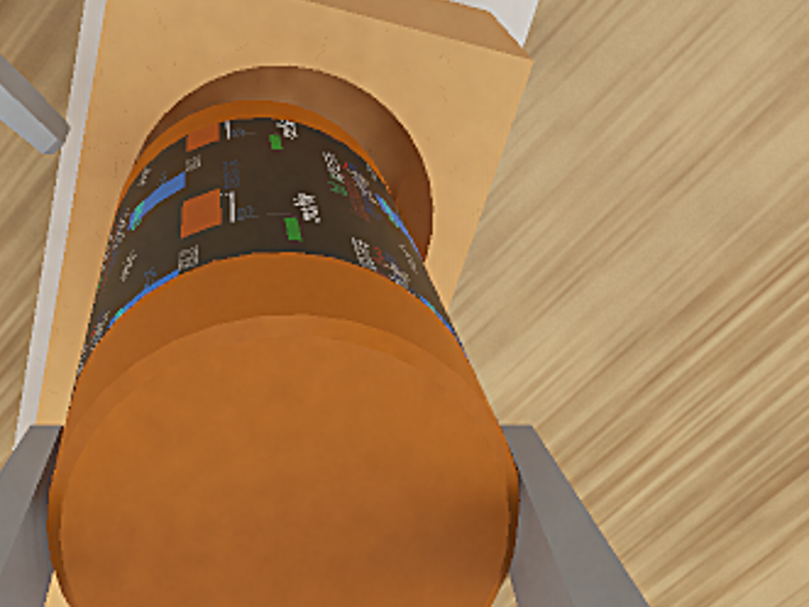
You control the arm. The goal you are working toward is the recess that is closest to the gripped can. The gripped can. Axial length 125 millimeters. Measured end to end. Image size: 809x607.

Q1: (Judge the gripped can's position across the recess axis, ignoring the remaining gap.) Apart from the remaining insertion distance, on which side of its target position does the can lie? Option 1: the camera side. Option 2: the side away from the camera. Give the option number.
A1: 2

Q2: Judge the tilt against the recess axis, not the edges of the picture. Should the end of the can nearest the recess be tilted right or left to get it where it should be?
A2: right

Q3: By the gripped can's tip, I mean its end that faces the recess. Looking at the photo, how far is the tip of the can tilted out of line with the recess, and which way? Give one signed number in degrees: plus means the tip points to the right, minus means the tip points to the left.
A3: -3°

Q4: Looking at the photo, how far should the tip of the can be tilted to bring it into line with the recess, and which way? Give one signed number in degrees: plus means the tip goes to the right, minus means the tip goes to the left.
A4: 3°

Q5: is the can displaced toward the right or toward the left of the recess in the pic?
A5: toward the left

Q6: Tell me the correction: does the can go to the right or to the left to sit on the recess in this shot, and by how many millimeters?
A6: To the right, 5.4 millimeters
